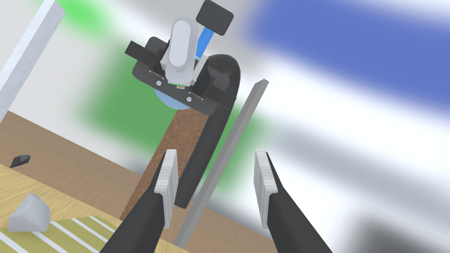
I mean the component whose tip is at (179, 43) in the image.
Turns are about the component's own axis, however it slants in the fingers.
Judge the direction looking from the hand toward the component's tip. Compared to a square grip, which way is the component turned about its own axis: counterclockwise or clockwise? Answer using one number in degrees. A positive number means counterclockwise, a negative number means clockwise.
-19.3
